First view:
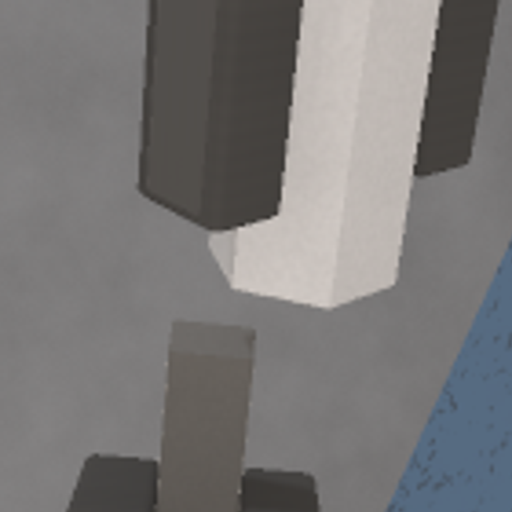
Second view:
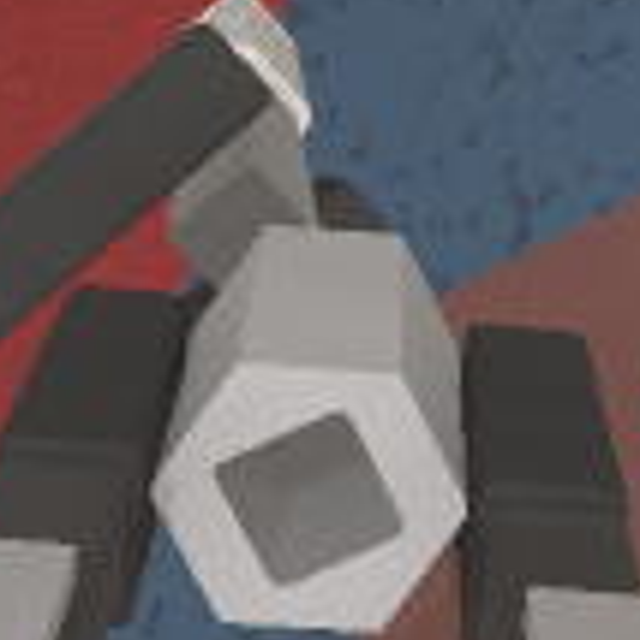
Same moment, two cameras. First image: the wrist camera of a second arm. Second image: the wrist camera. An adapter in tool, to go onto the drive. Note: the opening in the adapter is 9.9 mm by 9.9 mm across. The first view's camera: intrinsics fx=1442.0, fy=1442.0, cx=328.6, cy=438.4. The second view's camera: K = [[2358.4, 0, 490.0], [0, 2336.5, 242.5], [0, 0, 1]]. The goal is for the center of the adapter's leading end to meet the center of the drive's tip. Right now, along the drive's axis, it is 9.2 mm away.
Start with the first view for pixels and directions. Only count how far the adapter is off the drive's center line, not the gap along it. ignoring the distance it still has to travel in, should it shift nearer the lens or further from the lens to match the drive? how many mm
nearer the lens, 0.9 mm
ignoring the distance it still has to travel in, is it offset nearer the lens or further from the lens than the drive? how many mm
further from the lens, 0.9 mm
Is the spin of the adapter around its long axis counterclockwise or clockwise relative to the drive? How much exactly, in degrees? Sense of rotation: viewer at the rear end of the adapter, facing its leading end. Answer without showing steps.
14.3 degrees clockwise
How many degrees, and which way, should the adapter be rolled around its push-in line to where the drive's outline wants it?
14.3° counterclockwise.
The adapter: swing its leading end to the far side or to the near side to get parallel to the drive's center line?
Near side
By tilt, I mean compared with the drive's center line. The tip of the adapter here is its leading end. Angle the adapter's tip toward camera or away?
toward
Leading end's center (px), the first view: (300, 267)
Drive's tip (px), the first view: (212, 339)
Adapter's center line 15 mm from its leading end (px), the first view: (316, 137)
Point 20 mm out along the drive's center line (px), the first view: (228, 165)
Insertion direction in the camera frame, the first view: [-0.12, 0.90, 0.43]
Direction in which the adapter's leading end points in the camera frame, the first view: [-0.12, 0.85, 0.51]
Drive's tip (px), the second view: (246, 239)
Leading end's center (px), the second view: (326, 338)
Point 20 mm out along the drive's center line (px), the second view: (248, 292)
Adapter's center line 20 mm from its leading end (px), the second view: (317, 421)
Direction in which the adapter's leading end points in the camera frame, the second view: [-0.04, -0.26, 0.96]
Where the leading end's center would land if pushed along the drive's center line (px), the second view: (321, 312)
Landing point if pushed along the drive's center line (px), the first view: (291, 344)
